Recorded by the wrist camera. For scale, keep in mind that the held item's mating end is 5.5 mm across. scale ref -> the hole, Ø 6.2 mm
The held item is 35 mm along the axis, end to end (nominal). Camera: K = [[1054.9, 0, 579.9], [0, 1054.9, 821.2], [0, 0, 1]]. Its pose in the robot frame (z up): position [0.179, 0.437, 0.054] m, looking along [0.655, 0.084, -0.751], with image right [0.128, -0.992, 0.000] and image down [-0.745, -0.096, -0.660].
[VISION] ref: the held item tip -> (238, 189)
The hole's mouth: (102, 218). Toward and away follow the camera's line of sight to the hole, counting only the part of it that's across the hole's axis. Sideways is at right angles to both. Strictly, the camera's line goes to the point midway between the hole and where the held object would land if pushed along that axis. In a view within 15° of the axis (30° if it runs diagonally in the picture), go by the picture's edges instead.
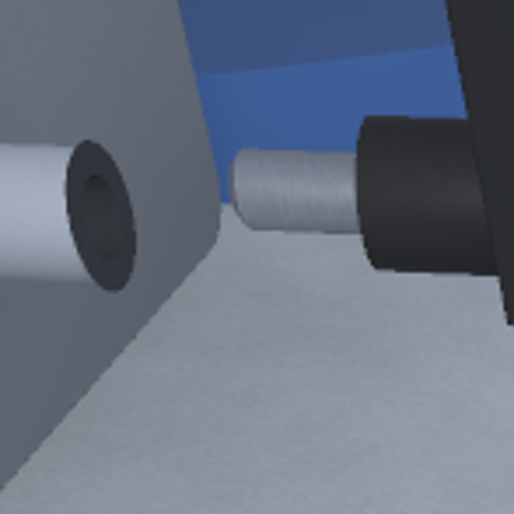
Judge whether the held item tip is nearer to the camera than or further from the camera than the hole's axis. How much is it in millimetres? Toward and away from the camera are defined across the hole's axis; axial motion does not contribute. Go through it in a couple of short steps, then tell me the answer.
Leading end at (238, 189), hole at (102, 218)
Gap along the axis ≈ 12.3 mm
Pushed straight in, it lands at (88, 183)
Its miss has a component of 8.1 px nearer to the camera
Scale that way ≈ 6.24 px/mm
Offset = 8.1 / 6.24 = 1.3 mm
Answer: Nearer, 1.3 mm

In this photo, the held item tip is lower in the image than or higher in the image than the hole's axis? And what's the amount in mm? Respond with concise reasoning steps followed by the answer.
Leading end at (238, 189), hole at (102, 218)
Gap along the axis ≈ 12.3 mm
Pushed straight in, it lands at (88, 183)
Its miss has a component of 34.9 px toward the top of the picture
Scale that way ≈ 14.57 px/mm
Offset = 34.9 / 14.57 = 2.4 mm
Answer: Higher, 2.4 mm

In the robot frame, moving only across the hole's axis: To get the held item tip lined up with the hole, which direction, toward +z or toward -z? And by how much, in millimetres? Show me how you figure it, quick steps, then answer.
Move toward the bottom of the picture ≈ 2.4 mm, along [-0.33, -0.01, -0.94]
Move further from the camera ≈ 1.3 mm, along [0.94, 0.02, -0.33]
z: 2.4 × -0.94 + 1.3 × -0.33 = -2.7 mm
Answer: -z, 2.7 mm

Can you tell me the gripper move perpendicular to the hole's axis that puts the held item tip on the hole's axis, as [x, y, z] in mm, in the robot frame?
[0.4, 0.0, -2.7]

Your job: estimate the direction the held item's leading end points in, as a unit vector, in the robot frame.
[-0.02, 1.00, 0.00]
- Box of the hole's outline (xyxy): [81, 174, 121, 261]
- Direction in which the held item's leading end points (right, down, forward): [-0.99, -0.08, 0.07]
